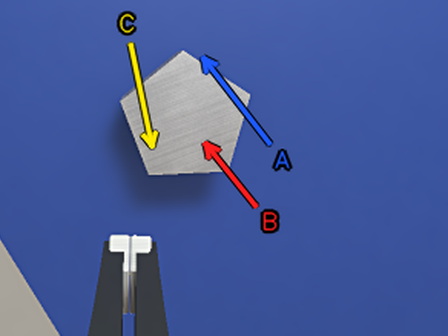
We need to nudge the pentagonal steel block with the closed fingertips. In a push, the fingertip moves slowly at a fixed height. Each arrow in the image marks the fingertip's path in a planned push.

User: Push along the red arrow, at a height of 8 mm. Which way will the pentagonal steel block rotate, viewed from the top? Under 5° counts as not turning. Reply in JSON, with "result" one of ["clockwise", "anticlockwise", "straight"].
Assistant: {"result": "straight"}
